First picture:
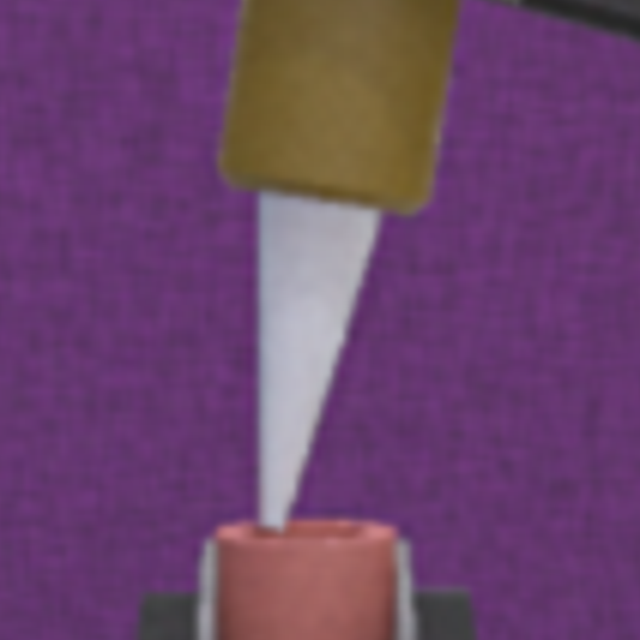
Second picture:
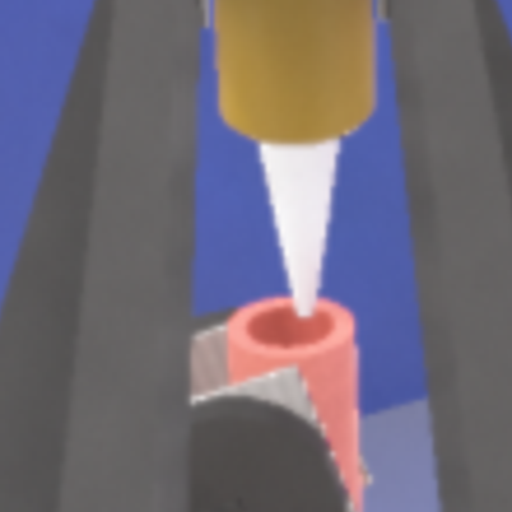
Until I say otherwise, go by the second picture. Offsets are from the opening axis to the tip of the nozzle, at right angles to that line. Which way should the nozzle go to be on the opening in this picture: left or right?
left
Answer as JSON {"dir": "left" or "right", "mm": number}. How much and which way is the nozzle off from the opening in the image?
{"dir": "right", "mm": 1.4}
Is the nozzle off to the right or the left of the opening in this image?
The right
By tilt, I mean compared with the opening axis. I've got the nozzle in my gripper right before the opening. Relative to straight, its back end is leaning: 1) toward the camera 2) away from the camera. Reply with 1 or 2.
1
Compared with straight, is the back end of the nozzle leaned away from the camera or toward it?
Toward the camera
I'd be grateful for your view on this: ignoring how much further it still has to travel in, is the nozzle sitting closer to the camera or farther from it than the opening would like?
farther
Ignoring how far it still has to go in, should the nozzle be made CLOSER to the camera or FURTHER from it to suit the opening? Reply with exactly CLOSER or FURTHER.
CLOSER
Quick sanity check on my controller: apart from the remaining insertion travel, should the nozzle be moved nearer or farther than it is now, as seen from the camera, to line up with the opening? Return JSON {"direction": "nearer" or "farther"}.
{"direction": "nearer"}
